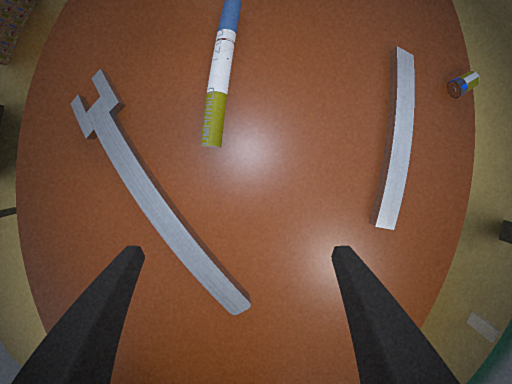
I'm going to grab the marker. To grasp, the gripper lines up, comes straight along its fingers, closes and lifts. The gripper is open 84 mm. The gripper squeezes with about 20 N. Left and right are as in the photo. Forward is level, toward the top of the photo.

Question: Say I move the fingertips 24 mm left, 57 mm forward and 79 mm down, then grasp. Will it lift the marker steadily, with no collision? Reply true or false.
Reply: true
